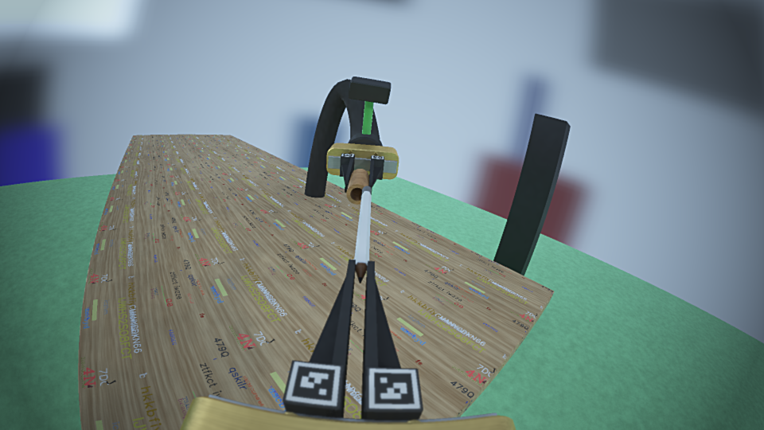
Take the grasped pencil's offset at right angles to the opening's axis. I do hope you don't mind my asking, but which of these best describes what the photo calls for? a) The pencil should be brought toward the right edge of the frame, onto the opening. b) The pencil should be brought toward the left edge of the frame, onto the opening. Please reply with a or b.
b

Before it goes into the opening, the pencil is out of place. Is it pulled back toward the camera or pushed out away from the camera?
Pulled back

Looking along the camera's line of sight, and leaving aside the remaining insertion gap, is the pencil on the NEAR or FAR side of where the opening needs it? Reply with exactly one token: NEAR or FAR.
NEAR
